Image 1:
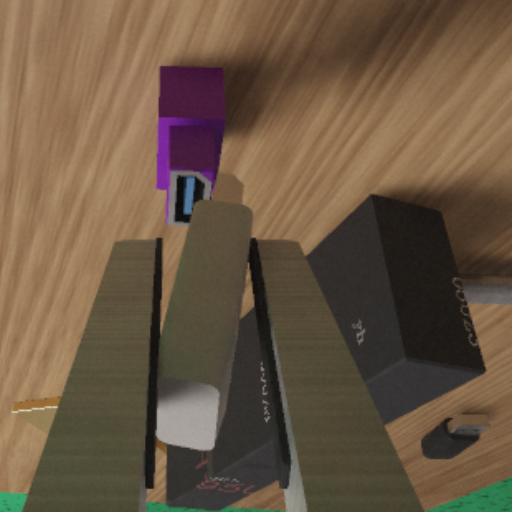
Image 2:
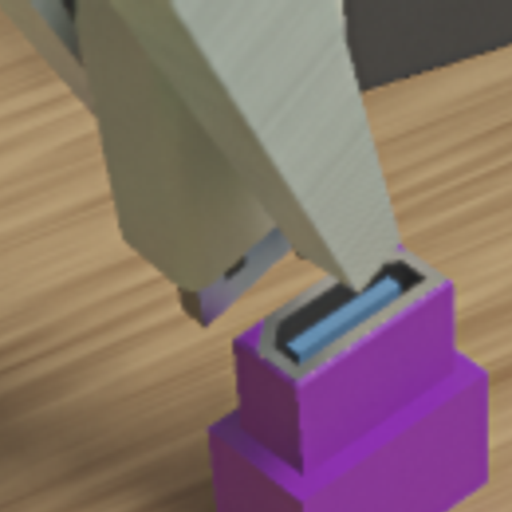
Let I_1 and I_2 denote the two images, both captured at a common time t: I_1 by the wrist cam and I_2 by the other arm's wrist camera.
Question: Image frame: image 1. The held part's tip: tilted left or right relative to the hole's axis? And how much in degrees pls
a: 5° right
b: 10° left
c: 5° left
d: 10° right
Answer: d
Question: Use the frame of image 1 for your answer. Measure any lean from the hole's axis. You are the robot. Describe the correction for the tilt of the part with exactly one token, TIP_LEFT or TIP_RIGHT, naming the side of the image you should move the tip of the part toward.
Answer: TIP_LEFT
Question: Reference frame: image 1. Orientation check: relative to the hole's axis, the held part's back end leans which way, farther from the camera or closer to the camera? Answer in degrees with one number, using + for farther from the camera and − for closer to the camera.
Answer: -12
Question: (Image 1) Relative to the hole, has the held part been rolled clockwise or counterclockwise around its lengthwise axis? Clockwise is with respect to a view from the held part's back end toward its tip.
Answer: counterclockwise
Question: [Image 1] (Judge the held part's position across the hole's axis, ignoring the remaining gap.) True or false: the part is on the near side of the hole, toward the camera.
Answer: True
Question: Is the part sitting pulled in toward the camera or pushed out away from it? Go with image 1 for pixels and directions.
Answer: Pulled in toward the camera, 3.8 mm.
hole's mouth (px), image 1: (189, 200)
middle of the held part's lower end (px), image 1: (228, 204)
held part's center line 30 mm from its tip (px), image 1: (199, 351)
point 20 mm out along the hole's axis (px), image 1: (190, 301)
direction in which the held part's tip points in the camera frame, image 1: [0.19, -0.63, 0.75]
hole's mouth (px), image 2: (343, 307)
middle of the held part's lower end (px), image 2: (246, 257)
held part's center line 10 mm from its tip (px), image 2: (236, 182)
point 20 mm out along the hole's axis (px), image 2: (332, 99)
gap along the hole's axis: 3.8 mm
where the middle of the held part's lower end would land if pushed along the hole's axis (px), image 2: (250, 294)
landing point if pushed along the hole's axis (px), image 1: (227, 186)
